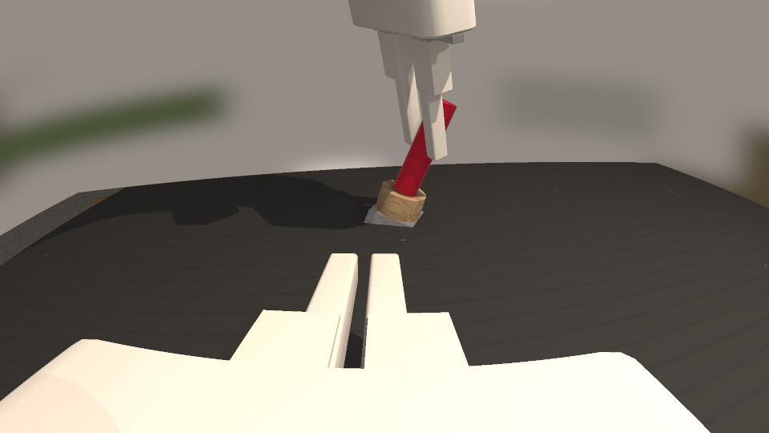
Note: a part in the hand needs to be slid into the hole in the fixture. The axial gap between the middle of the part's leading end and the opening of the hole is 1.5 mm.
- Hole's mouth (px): (404, 189)
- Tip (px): (404, 190)
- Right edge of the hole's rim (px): (416, 193)
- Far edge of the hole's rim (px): (405, 185)
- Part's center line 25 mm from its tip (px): (416, 165)
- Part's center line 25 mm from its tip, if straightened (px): (412, 164)
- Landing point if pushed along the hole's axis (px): (404, 191)

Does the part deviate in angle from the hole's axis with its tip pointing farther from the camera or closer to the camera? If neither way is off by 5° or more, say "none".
none

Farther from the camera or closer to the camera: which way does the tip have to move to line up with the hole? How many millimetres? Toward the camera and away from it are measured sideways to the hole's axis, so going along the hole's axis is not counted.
Unclear from this view: somewhere between 0 mm and 11 mm farther. I'd look again from closer, or from another side.

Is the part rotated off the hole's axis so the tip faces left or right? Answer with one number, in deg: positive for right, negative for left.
-6.7

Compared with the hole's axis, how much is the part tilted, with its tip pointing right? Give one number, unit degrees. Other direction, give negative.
-6.7
